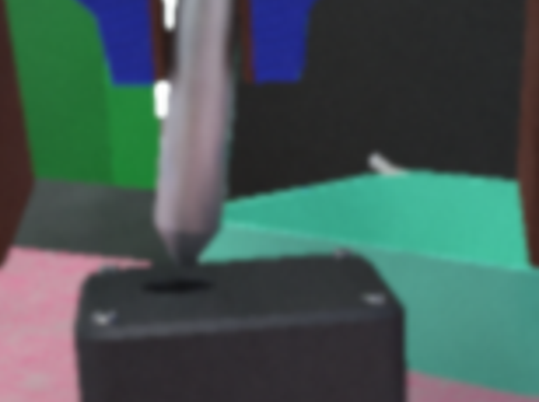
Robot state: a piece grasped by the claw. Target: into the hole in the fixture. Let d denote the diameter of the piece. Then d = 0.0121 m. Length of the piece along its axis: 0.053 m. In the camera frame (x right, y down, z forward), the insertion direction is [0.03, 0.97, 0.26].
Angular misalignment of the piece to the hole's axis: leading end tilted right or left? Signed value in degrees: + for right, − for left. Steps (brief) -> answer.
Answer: Leading end at x=185, y=263
30 mm back along its center line: x=199, y=99
If it were straight, that would be at x=173, y=98
The difference has a component of 25.9 px right
At about 5.7 px/mm, that's 25.9 / 5.7 = 4.5 mm
Its tail end leans asin(4.5 / 30) = 9° that way, so its leading end points left
=> -9
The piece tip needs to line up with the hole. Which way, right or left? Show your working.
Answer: Leading end at x=185, y=263, hole at x=180, y=284
Gap along the axis ≈ 3.7 mm
Pushed straight in, it lands at x=186, y=283
Its miss has a component of 6.6 px right
Scale that way ≈ 5.54 px/mm
Offset = 6.6 / 5.54 = 1.2 mm
=> Left
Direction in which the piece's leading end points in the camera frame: [-0.12, 0.96, 0.26]
